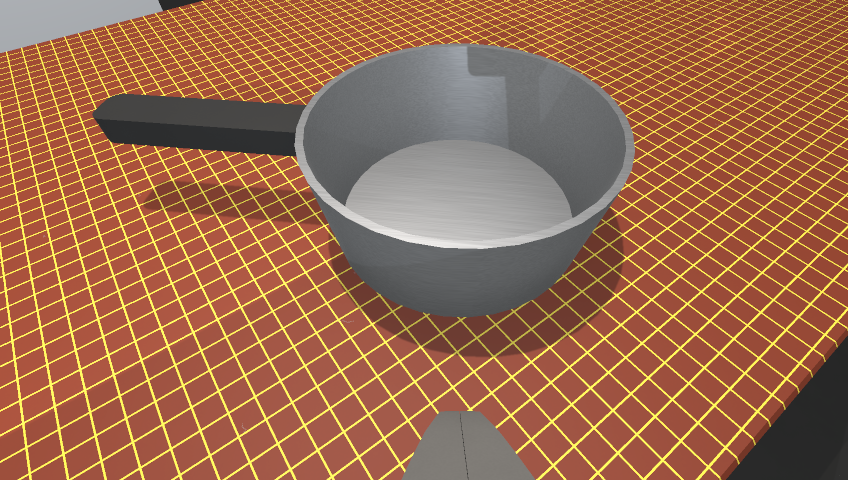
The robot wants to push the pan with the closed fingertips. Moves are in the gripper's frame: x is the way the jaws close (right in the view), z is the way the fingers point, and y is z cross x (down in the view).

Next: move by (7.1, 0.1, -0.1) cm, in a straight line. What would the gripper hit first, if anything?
Nothing

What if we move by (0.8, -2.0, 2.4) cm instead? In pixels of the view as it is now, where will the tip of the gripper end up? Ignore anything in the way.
(474, 338)

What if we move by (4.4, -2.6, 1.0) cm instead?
(573, 338)

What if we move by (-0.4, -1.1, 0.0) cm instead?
(447, 387)

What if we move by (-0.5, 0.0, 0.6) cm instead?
(446, 406)

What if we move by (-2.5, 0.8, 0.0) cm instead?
(391, 435)
